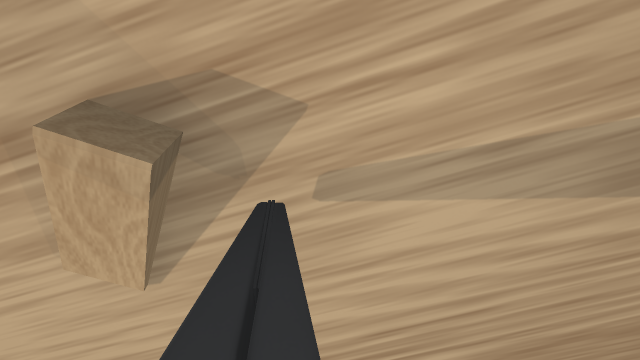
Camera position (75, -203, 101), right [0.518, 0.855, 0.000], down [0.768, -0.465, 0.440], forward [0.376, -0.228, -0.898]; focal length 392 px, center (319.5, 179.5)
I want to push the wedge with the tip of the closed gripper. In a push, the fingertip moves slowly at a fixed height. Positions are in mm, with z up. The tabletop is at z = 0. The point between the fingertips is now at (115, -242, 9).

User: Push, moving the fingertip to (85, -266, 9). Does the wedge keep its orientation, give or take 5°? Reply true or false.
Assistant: false

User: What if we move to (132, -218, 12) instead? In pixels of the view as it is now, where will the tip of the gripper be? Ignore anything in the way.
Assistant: (381, 224)
